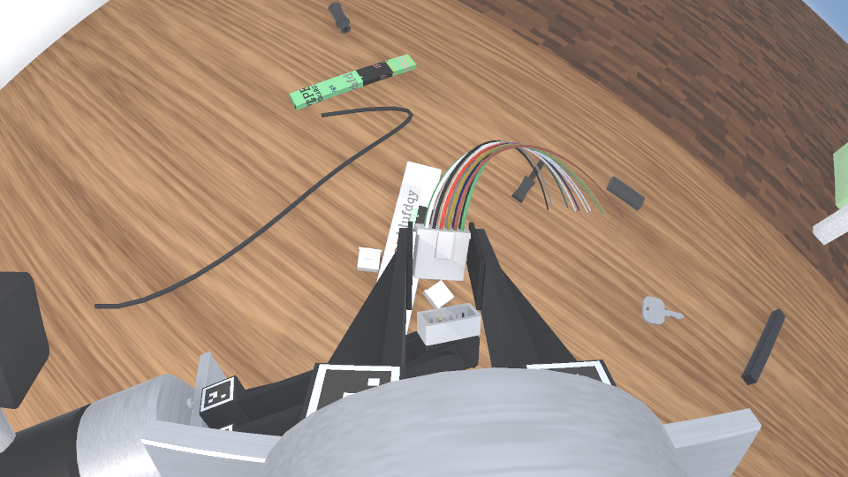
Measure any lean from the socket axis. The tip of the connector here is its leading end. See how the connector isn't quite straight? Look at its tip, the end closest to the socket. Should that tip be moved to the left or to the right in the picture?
Right
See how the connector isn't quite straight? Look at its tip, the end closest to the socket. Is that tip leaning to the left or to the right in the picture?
Left
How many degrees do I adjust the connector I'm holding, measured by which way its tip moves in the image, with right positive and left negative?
7°
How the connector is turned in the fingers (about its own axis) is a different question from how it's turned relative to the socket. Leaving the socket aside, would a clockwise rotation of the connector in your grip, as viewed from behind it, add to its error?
No
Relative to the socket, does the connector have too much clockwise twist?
Yes.
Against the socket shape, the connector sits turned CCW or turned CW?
CW
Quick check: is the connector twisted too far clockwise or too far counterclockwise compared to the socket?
clockwise
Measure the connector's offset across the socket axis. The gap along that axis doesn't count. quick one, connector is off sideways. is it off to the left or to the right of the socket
to the left
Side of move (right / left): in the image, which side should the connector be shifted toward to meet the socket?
Right
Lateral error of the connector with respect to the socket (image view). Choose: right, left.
Left
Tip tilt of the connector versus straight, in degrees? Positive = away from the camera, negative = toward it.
-6°
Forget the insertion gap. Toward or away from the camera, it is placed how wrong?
Too far away from the camera
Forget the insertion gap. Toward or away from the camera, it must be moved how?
Toward the camera
